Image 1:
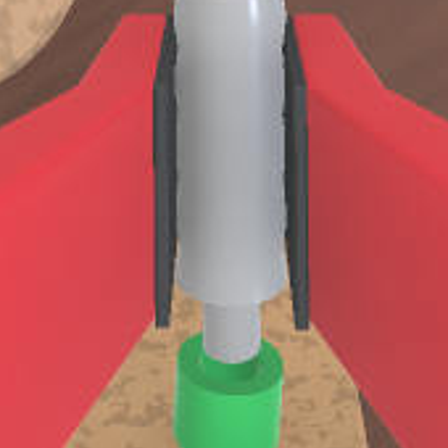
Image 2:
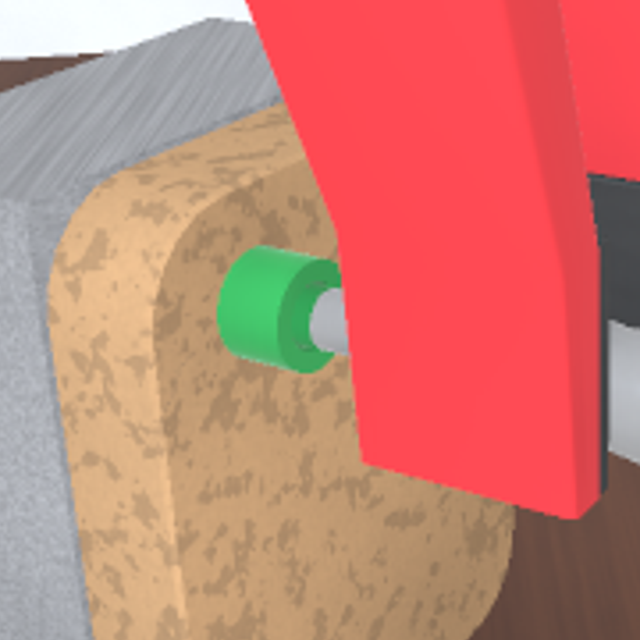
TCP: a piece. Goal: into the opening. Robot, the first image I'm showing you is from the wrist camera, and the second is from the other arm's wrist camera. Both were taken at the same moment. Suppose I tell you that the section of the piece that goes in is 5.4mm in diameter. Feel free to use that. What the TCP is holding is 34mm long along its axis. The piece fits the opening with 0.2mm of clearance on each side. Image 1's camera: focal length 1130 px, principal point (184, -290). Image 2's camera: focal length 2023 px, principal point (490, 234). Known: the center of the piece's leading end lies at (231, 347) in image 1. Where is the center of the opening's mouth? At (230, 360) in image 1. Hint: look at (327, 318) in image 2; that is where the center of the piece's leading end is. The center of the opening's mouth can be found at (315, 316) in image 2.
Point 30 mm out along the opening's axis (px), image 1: (252, 44)
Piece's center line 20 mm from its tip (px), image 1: (230, 132)
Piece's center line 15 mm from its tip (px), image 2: (479, 355)
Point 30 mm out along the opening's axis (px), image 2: (617, 387)
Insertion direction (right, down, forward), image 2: [-0.82, -0.16, 0.54]
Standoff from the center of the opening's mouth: 1 mm
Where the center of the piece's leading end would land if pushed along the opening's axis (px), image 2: (314, 315)
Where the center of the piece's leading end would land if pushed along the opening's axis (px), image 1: (230, 361)

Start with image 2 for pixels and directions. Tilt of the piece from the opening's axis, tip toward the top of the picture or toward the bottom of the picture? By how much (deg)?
0°

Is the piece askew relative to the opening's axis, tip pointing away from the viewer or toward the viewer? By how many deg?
5° toward

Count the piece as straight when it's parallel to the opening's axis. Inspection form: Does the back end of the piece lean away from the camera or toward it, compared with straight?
The back end leans 5° away from the camera.
